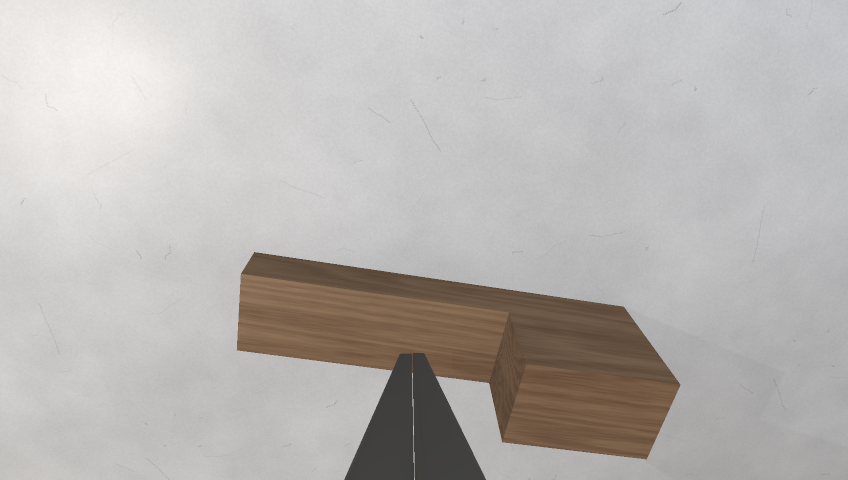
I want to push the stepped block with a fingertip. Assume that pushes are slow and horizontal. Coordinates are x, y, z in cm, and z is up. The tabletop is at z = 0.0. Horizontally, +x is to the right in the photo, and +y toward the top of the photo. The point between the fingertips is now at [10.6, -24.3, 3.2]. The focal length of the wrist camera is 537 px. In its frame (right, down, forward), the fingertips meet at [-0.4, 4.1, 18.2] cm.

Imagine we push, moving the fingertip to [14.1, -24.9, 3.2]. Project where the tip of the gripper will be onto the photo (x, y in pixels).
[513, 373]

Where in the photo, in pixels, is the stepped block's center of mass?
[487, 347]

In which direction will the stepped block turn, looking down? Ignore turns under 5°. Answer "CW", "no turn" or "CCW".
no turn
